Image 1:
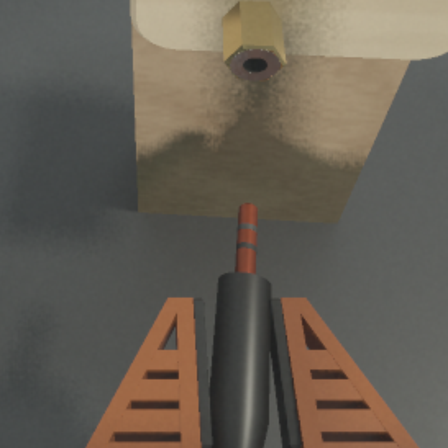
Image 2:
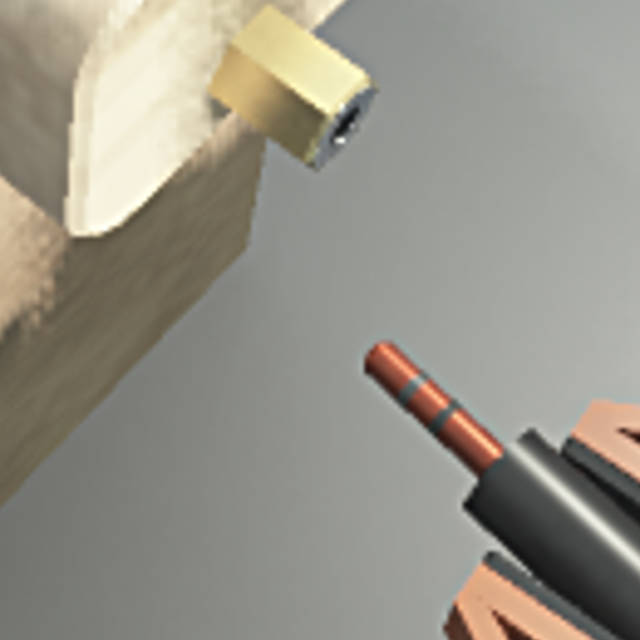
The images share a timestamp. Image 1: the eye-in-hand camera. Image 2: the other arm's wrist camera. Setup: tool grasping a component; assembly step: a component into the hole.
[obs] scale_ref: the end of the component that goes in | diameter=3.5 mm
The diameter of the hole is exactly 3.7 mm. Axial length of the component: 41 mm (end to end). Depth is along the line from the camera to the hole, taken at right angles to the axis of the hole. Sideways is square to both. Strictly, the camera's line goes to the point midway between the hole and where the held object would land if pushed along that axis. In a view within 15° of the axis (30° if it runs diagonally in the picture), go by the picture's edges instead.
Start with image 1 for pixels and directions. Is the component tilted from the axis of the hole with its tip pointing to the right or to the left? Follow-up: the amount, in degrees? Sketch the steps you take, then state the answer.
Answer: Tip at (248, 206)
30 mm back along its center line: (239, 390)
If it were straight, that would be at (258, 393)
The difference has a component of 19.0 px to the left
At about 6.76 px/mm, that's 19.0 / 6.76 = 2.8 mm
Its tail end leans asin(2.8 / 30) = 5° that way, so its tip points to the right
=> right, 5°
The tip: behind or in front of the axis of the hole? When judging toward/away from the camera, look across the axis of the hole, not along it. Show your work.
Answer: Image 1: tip at (248, 206), hole at (255, 65)
Image 2: tip at (372, 352), hole at (344, 125)
Let g be the gap along the axis, d the offset away from image 1's camera, and s the offset to the right in image 1
s ≈ -2.5 mm
In image 1 it looks 25.6 mm out along the axis: 0.78 g + 0.63 d + 0.01 s = 25.6
In image 2 it looks 13.1 mm out along the axis: 0.97 g + 0.22 d + 0.09 s = 13.1
Solving: g = 6.3 mm, d = 32.9 mm
=> behind
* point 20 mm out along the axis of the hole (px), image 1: (263, 183)
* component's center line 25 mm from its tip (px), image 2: (604, 567)
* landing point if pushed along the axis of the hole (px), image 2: (313, 306)
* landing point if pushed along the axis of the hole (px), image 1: (246, 174)
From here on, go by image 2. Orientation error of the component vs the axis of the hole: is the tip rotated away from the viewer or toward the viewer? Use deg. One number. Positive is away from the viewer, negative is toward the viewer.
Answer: 3
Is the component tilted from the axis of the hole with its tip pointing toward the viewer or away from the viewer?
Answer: away
